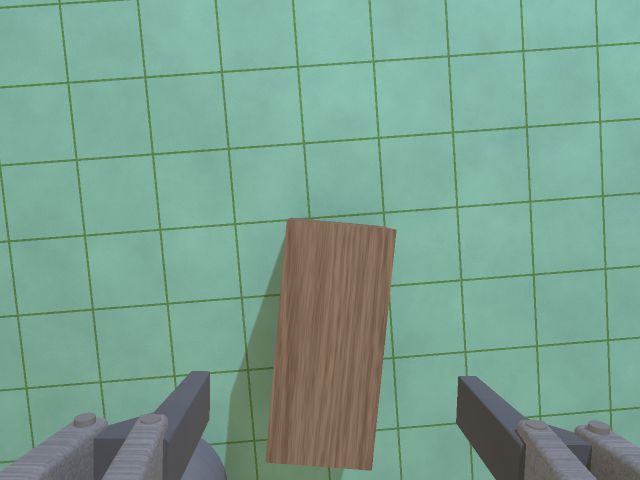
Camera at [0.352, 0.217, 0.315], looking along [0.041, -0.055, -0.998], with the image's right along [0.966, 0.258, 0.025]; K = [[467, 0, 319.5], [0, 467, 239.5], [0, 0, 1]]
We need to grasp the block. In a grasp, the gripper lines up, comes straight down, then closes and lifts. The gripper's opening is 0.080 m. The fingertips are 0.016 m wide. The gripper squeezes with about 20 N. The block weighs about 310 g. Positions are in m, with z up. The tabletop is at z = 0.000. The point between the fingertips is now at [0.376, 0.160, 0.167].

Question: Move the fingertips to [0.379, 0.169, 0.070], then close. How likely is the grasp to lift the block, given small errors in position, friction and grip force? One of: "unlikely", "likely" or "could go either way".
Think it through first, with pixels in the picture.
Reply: Open fingertips: [258, 308] and [408, 311]
Their height above the table: 0.070 m
Way in: clear.
Between the pads: nothing. They close 0.005 m short of it.
Answer: unlikely
